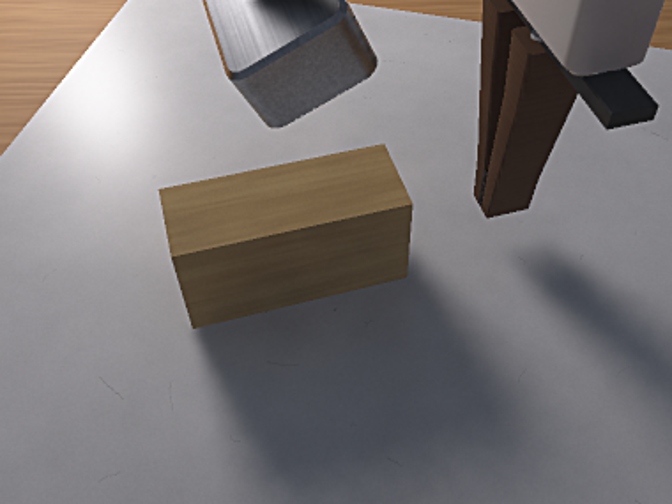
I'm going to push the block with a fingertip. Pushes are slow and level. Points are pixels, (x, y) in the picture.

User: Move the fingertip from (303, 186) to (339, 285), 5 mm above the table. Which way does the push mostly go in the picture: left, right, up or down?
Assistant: down

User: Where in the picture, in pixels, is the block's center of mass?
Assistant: (289, 235)

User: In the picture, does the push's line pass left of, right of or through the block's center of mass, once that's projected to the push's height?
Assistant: Right of it

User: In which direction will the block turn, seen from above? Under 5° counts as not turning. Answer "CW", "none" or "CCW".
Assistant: CW
